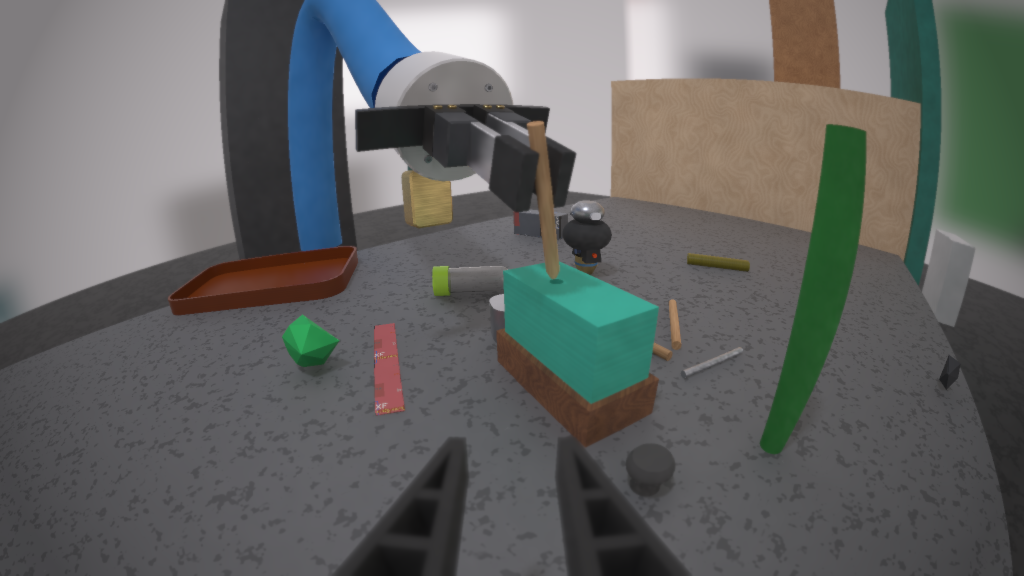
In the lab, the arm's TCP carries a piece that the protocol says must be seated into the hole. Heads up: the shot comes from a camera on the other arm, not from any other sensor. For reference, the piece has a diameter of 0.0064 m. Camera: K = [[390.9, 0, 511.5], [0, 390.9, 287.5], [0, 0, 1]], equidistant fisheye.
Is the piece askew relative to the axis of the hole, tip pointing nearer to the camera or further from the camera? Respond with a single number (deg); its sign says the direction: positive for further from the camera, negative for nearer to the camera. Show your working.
If it were straight, the piece would be seen about 70° from end-on
It's seen about 52° from end-on
Its rear end leans 70 - 52 = 18° nearer to the camera, so its tip points further from the camera
Answer: 18

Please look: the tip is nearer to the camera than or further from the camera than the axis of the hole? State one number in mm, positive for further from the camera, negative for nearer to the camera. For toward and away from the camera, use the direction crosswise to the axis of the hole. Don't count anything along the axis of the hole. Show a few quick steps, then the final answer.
Tip at [553, 276], hole at [556, 281]
Gap along the axis ≈ 4.2 mm
Pushed straight in, it lands at [553, 285]
Its miss has a component of 3.6 px nearer to the camera
Scale that way ≈ 0.73 px/mm
Offset = 3.6 / 0.73 = 4.9 mm
Answer: -4.9

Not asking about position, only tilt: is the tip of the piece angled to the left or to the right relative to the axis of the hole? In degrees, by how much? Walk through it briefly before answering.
Tip at [553, 276]
50 mm back along its center line: [542, 179]
If it were straight, that would be at [553, 169]
The difference has a component of 10.8 px to the left
At about 2.38 px/mm, that's 10.8 / 2.38 = 4.5 mm
Its rear end leans asin(4.5 / 50) = 5° that way, so its tip points to the right
Answer: 5° right
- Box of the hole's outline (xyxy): [549, 279, 563, 284]
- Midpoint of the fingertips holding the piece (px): [546, 182]
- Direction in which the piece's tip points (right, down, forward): [0.15, 0.77, 0.62]
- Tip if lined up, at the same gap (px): [556, 273]
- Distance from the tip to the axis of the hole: 5.1 mm
